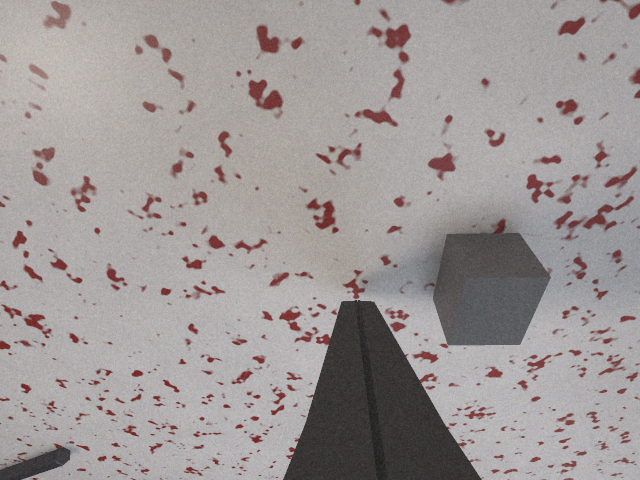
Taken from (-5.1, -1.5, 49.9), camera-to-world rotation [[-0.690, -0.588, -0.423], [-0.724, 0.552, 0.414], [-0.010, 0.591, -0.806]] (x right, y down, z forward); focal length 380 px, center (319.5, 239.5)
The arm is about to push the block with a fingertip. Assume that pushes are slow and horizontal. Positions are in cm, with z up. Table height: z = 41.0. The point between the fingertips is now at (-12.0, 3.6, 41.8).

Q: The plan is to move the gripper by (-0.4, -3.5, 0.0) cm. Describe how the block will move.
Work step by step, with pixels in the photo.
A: The push goes from (356, 307) to (466, 252).
In the photo, it goes mostly right.
The center of mass is at (483, 289). Projected to the push's height, it's at (481, 285).
The push's line passes above the center of mass.
Pushing right, above the center of mass, turns it clockwise.
Answer: It slides, and turns clockwise by about 35° (seen from above).

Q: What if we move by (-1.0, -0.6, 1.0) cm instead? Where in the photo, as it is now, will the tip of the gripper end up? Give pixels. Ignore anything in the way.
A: (398, 339)
